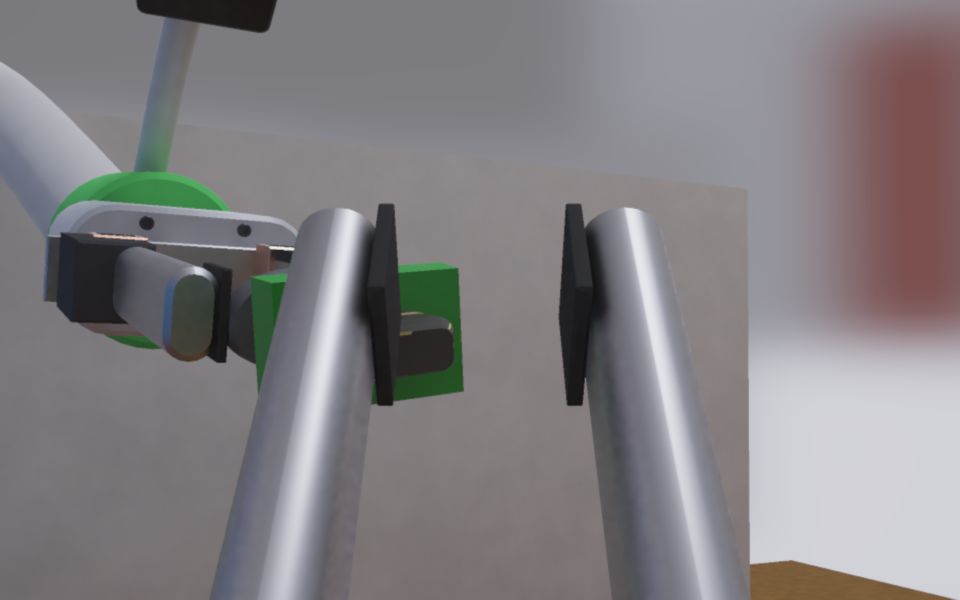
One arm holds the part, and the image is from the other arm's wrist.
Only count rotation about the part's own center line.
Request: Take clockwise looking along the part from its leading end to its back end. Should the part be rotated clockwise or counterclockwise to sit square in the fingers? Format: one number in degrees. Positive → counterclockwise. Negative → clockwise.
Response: -7

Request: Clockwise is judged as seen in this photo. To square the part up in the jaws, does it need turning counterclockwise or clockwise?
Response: clockwise

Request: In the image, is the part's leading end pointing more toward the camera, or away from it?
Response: toward
